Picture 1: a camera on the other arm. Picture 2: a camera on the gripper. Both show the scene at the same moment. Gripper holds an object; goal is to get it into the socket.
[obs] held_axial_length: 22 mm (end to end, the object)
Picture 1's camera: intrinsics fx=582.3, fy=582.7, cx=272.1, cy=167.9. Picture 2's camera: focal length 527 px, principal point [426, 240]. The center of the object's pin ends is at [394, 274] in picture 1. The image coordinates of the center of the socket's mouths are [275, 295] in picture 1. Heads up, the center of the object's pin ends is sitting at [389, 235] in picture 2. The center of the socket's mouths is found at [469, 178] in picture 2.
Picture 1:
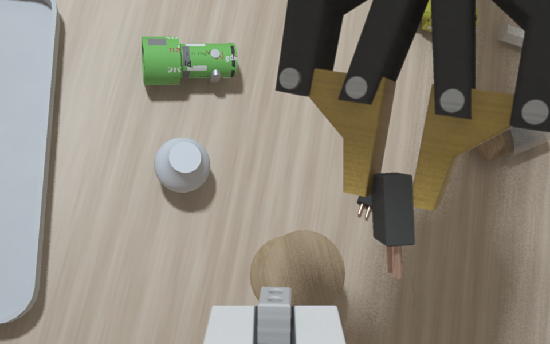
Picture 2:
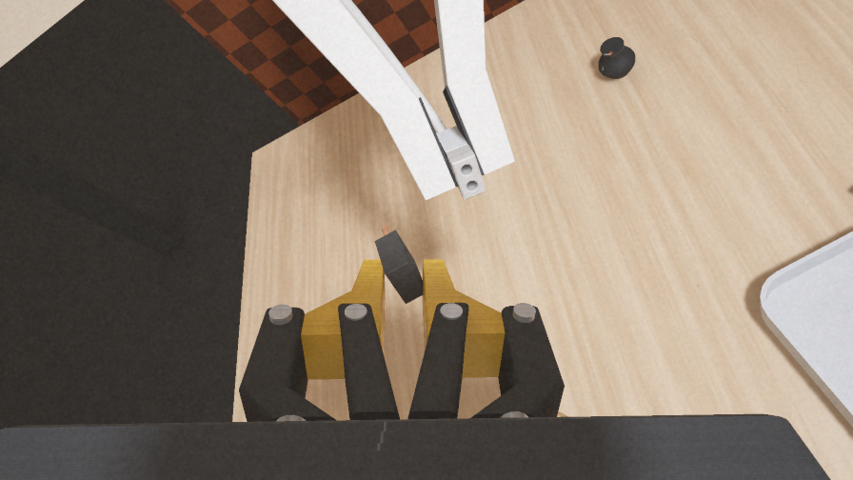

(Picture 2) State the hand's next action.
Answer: Tilt the object's back end 4 deg to the left and 4 deg nearer to the camera, pivoting on its leading end. Twist it 6 deg clockwise, as seen from its back end. Move the object 25.5 mm to the right and 5.9 mm nearer to the camera. Then push it straight in.
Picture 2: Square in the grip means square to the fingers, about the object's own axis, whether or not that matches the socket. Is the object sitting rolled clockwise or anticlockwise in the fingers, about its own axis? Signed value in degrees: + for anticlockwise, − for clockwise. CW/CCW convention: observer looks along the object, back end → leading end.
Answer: 26
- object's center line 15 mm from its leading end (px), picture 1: [391, 205]
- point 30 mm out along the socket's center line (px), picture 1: [277, 152]
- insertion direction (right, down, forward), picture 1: [-0.02, 0.99, 0.11]
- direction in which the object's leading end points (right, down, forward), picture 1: [0.05, 1.00, 0.05]
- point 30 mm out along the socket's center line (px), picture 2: [501, 234]
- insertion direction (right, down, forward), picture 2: [-0.16, -0.51, 0.85]
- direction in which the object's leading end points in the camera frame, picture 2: [-0.25, -0.53, 0.81]
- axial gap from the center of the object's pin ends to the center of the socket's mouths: 3.4 mm
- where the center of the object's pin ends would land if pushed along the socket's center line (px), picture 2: [388, 229]
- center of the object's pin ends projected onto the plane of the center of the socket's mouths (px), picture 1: [393, 290]
